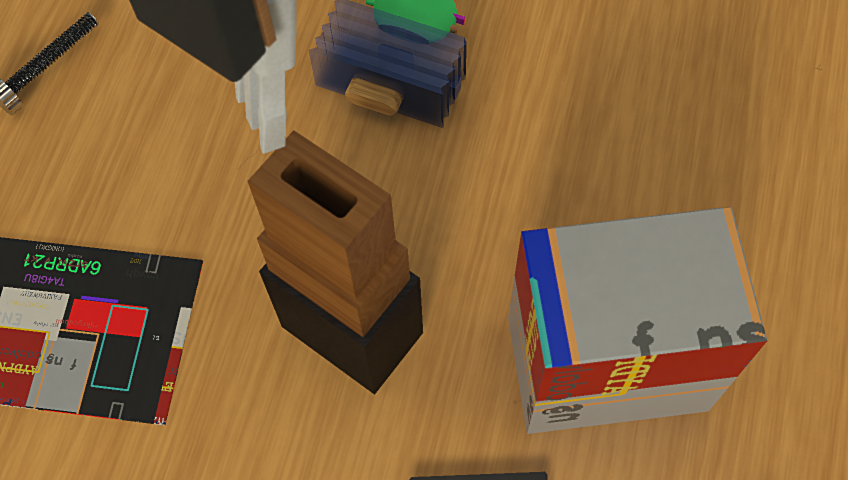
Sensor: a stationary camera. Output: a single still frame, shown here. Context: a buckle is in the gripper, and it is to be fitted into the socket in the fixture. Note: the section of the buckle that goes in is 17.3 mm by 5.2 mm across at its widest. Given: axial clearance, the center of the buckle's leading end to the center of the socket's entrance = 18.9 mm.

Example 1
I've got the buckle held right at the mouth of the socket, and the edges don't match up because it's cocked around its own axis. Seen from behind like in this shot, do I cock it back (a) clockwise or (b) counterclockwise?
b
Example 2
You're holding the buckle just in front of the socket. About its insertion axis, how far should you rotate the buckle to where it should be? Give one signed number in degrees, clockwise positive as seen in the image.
-27.3°
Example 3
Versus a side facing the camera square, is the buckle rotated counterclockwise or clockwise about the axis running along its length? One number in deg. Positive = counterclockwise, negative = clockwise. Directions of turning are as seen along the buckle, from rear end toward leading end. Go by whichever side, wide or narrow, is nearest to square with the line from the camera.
20.3
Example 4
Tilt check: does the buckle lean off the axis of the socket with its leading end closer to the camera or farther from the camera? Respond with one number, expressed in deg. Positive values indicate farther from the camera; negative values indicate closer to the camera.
-1.2
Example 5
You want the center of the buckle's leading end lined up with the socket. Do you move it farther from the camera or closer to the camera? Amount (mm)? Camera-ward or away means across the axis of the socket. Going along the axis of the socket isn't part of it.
9 mm closer
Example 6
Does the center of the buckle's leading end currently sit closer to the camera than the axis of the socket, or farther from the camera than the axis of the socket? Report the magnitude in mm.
9 mm farther
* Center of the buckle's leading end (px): [260, 121]
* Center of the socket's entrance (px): [318, 187]
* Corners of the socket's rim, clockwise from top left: [296, 156], [360, 199], [341, 220], [277, 176]
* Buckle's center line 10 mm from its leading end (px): [259, 94]
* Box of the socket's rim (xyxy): [277, 156, 360, 220]
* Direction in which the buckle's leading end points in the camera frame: [-0.11, 0.46, 0.88]
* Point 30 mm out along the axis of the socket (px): [302, 120]
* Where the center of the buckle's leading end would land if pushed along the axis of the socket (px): [273, 163]
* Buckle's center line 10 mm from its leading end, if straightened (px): [253, 96]
